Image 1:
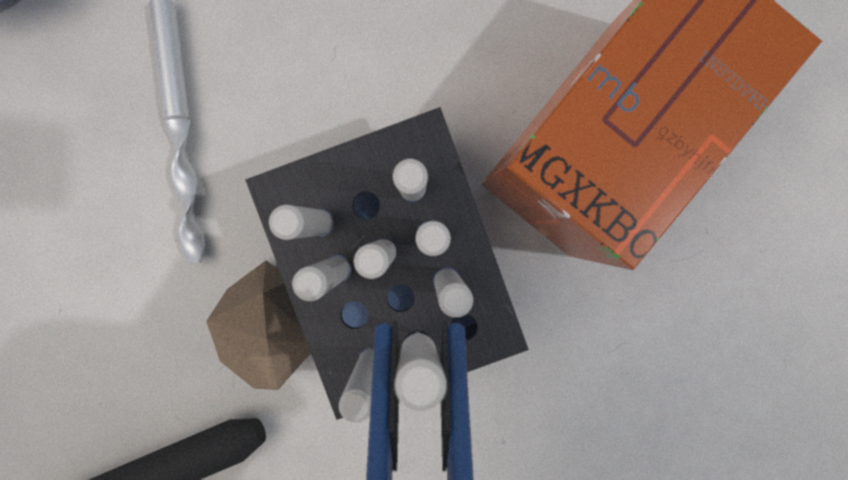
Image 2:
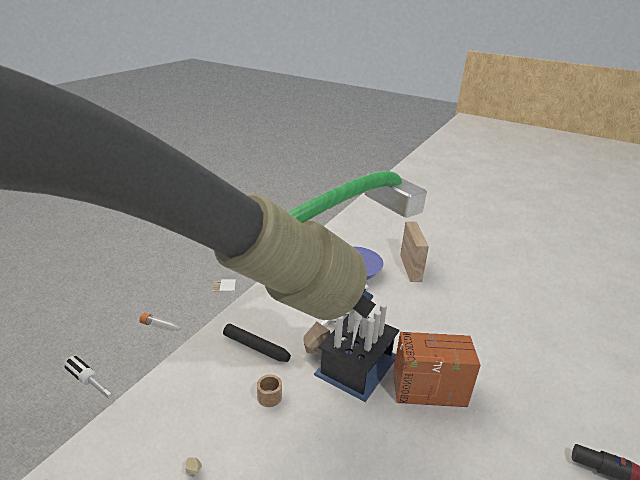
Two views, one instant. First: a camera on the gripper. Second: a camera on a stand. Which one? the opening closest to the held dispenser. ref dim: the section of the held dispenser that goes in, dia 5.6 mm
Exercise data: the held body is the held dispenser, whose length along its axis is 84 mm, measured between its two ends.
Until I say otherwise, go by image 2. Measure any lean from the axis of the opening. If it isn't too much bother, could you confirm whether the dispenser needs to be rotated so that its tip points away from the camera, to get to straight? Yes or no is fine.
Yes

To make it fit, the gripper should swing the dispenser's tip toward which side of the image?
Right

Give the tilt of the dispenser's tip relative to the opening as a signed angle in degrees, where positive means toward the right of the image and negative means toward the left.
-4.6°

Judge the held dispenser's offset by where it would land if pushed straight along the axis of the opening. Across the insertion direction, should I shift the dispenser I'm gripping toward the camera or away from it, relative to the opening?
I should shift it toward the camera.

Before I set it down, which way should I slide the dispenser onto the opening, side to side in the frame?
Left

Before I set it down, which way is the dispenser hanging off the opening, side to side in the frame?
Right
